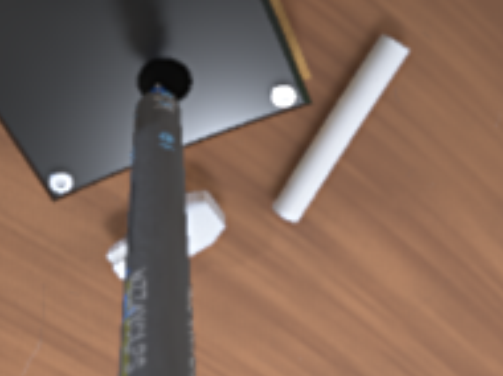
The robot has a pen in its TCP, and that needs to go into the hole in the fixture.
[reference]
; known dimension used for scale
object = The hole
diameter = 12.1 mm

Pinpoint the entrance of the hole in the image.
(164, 81)
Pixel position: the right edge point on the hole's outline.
(192, 81)
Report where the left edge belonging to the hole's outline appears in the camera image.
(136, 81)
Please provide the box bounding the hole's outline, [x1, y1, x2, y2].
[136, 56, 192, 105]
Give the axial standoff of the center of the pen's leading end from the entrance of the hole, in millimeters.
3
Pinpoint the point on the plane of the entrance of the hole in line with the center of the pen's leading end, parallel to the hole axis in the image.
(157, 82)
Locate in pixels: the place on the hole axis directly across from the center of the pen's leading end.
(164, 85)
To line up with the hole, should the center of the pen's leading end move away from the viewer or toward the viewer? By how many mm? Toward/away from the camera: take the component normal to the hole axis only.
0 mm
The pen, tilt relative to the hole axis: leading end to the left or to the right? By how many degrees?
0 deg
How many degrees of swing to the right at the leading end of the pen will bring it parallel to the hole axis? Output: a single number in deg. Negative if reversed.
0
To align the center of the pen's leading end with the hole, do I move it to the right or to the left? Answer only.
Right
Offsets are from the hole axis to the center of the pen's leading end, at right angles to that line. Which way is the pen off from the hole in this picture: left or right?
left
